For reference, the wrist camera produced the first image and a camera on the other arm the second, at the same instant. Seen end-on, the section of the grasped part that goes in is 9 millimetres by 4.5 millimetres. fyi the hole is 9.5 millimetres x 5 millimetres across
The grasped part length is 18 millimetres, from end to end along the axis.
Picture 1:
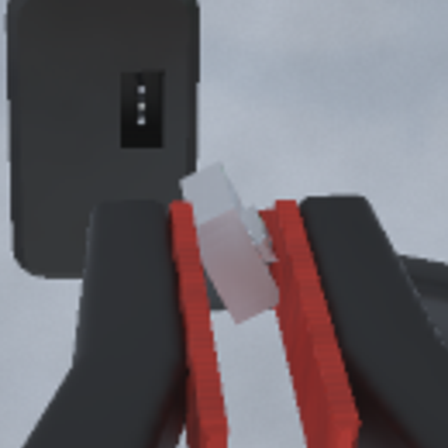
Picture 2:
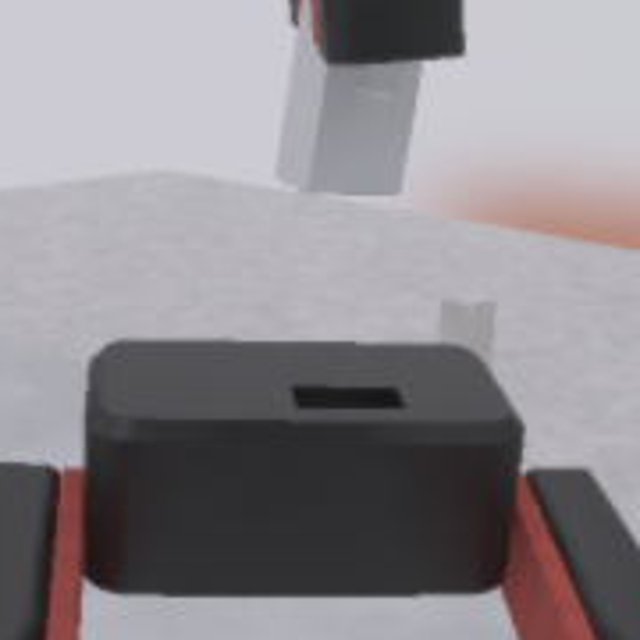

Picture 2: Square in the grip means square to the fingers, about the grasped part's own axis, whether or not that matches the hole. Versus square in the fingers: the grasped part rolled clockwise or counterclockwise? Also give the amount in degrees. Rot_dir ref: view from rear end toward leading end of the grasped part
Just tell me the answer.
Counterclockwise, 27°

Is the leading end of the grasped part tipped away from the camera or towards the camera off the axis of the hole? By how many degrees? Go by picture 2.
Towards, 3°

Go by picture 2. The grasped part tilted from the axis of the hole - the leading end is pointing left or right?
Left

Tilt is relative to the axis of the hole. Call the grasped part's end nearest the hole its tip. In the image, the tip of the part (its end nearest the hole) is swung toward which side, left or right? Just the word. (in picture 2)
left

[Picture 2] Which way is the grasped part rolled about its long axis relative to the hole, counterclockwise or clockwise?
Counterclockwise

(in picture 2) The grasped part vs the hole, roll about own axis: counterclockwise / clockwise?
Counterclockwise

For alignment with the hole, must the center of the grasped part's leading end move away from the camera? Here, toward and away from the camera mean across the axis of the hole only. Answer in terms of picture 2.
Yes

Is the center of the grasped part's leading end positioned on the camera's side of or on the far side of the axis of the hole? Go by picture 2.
Camera's side

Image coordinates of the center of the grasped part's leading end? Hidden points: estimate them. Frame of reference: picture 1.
(219, 206)

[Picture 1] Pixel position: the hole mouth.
(142, 110)

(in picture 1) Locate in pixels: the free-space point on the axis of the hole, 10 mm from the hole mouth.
(147, 143)

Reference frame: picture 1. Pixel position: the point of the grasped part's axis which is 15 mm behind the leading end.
(232, 257)

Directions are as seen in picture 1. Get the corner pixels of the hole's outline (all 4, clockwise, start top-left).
(120, 71), (164, 71), (163, 147), (120, 148)

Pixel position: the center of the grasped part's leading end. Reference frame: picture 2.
(337, 188)

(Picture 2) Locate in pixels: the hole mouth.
(347, 397)

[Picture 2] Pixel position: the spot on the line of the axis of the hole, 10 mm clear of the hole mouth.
(355, 286)

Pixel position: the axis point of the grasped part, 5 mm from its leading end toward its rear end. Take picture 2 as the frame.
(348, 125)

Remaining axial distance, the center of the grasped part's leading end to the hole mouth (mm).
20.1 mm

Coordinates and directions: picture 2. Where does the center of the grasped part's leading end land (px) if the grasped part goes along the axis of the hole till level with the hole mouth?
(322, 428)

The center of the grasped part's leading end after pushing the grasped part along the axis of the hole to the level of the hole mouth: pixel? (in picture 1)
(200, 133)

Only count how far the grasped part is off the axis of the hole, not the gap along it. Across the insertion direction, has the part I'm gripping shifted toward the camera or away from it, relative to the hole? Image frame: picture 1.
It has shifted away from the camera.

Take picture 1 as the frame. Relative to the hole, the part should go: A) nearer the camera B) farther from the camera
A
